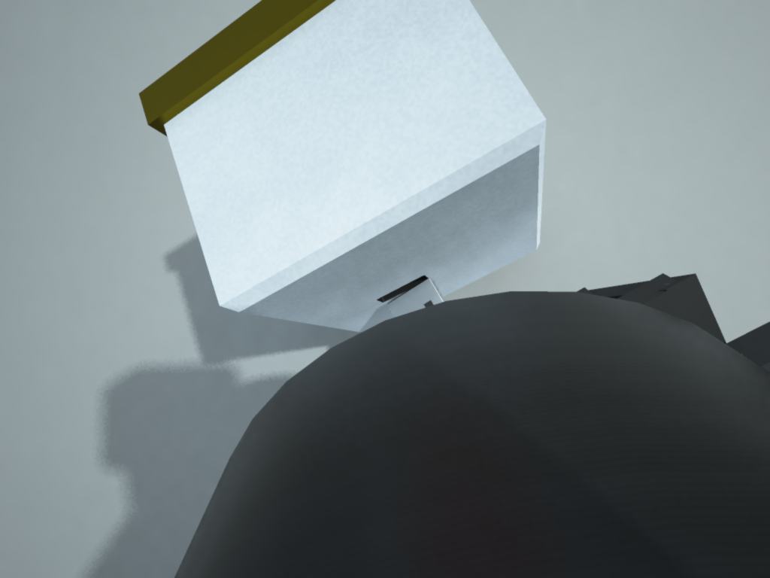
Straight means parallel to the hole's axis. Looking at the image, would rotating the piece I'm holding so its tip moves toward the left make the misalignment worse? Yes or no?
Yes
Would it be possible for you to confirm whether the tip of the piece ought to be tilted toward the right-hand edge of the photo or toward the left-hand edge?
It ought to be tilted toward the right-hand edge.
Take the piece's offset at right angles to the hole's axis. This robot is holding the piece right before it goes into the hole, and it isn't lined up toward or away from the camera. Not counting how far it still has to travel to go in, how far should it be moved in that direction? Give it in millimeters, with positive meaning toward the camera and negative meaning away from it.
+2 mm
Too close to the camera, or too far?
Too far.
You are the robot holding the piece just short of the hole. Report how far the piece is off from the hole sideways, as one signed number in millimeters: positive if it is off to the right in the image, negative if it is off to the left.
+1 mm
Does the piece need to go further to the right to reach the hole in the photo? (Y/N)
N
